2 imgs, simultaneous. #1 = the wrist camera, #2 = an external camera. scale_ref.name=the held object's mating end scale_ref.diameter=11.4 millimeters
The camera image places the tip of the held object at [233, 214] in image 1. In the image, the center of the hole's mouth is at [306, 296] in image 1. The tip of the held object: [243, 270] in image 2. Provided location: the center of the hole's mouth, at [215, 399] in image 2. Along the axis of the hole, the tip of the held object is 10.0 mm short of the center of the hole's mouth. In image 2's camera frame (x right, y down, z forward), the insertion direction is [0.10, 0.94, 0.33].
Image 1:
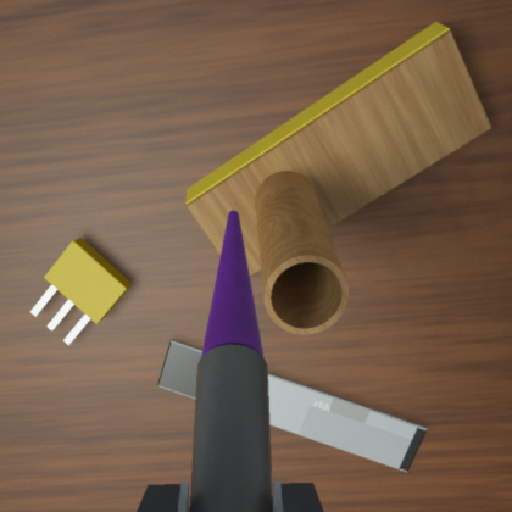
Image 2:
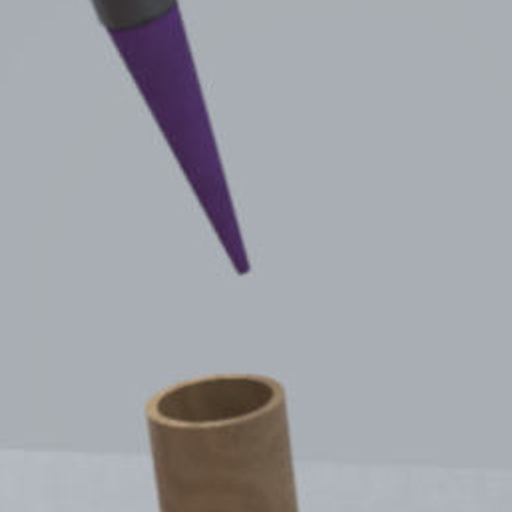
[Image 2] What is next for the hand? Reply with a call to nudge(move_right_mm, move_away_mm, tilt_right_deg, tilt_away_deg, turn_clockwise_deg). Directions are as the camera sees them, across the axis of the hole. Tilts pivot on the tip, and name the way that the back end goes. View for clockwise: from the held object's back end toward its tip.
nudge(-6.8, -28.1, 13, 10, 0)
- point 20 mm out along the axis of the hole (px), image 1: [314, 332]
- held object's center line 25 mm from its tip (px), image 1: [233, 289]
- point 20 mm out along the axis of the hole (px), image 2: [198, 270]
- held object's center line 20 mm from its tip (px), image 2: [200, 162]
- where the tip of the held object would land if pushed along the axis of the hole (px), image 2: [251, 330]
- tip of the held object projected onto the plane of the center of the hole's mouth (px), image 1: [233, 201]
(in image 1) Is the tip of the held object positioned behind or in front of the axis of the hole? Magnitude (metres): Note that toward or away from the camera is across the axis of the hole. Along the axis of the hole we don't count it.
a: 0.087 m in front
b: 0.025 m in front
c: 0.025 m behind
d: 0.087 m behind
b
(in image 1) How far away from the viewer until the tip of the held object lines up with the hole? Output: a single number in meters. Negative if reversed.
0.025
